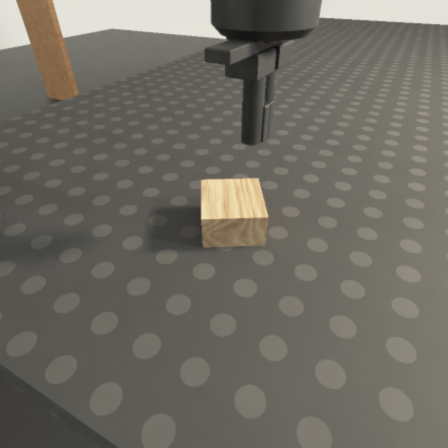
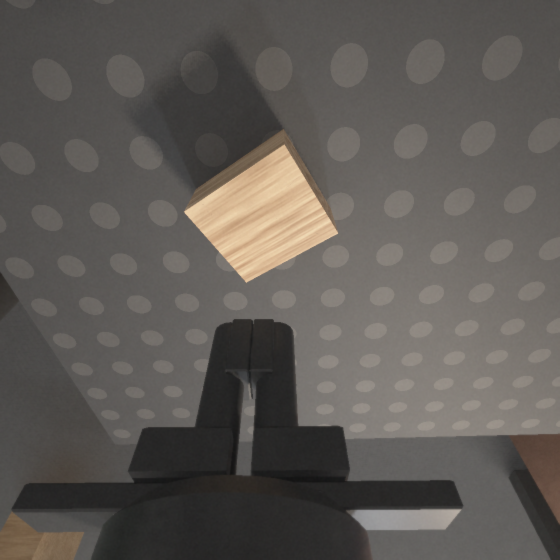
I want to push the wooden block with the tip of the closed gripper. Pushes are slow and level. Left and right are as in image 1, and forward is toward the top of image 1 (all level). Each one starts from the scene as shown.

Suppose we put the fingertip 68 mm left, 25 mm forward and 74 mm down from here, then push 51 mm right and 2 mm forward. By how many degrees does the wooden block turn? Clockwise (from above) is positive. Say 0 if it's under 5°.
37

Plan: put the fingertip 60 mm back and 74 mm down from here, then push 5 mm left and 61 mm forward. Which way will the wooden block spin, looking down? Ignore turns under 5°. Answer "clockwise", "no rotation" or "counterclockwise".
counterclockwise

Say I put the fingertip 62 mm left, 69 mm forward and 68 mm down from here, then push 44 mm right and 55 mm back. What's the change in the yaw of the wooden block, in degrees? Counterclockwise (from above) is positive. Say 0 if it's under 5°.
9

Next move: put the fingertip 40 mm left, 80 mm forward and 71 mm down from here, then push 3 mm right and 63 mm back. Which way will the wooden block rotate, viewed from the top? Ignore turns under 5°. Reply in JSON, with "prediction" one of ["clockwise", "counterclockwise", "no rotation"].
{"prediction": "counterclockwise"}

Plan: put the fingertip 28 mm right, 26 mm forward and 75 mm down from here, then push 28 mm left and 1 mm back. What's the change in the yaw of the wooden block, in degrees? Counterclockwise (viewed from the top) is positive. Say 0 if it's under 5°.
10

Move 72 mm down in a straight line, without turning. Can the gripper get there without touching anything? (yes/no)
no

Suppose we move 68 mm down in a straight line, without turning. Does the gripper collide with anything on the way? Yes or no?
Yes
